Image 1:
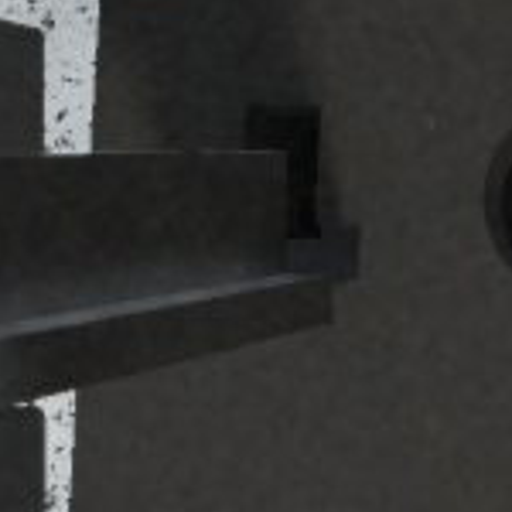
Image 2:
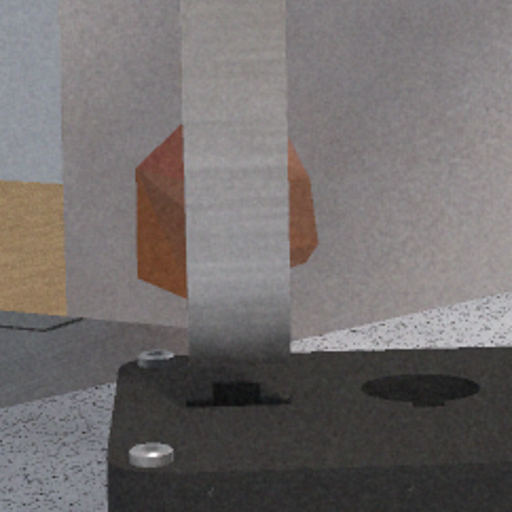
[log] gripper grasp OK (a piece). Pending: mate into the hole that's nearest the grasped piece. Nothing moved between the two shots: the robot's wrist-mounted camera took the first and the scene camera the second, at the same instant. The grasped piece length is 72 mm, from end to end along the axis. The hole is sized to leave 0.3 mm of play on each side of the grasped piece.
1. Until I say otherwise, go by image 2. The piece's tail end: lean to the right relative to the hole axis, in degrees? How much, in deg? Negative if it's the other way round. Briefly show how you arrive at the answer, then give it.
Tip at [237, 349]
30 mm back along its center line: [232, 132]
If it were straight, that would be at [233, 128]
The difference has a component of 1.0 px to the left
At about 7.53 px/mm, that's 1.0 / 7.53 = 0.1 mm
Its tail end leans asin(0.1 / 30) = 0° that way
Answer: 0
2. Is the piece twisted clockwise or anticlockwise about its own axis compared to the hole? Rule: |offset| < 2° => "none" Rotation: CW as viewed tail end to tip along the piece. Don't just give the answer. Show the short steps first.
Across its tip, its midline runs from [188, 351] to [287, 347]
Matched to the hole, that would run from [188, 350] to [287, 347]
So it's rolled about 1° anticlockwise
Answer: none
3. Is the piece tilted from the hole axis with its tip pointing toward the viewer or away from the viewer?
Away
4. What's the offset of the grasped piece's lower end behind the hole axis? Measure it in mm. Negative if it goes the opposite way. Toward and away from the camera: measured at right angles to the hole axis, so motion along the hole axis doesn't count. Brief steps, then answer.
Image 2: tip at [237, 349], hole at [237, 393]
Image 1: tip at [251, 235], hole at [277, 188]
Let g be the gap along the axis, d the offset away from image 2's camera, and s the offset to the right in image 2
s ≈ 0.2 mm
In image 2 it looks 5.9 mm out along the axis: 0.97 g + 0.23 d = 5.9
In image 1 it looks 4.2 mm across the axis (down is positive): -0.98 d - 0.22 s = 4.2
Solving: g = 7.1 mm, d = -4.3 mm
Answer: -4.3
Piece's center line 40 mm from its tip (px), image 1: [58, 259]
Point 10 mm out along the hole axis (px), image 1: [241, 177]
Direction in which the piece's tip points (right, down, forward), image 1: [0.38, 0.09, 0.92]
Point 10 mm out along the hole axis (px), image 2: [235, 321]
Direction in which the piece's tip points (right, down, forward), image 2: [0.01, 0.98, 0.21]
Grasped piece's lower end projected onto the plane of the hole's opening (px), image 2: [238, 400]
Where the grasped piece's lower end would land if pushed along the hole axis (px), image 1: [277, 241]
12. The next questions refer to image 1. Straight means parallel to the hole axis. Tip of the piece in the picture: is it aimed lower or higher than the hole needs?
higher
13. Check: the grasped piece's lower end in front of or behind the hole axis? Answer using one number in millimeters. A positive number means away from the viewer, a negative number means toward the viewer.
-1.0
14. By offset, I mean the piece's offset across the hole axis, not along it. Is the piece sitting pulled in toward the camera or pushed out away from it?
Pulled in toward the camera, 1.0 mm.
